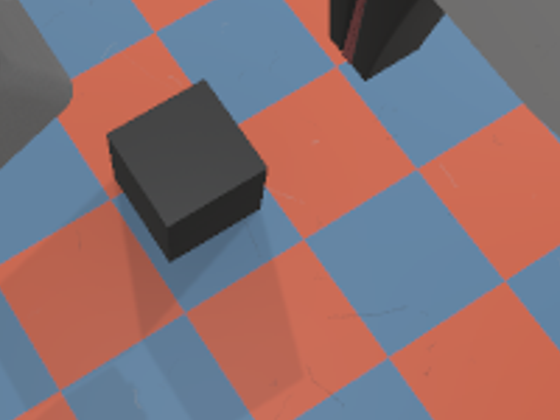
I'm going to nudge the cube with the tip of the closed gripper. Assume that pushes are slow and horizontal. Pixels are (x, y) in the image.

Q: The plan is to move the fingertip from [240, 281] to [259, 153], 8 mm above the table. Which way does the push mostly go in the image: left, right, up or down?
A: up

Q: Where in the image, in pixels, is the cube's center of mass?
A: [186, 173]

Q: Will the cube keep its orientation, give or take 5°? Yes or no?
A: No
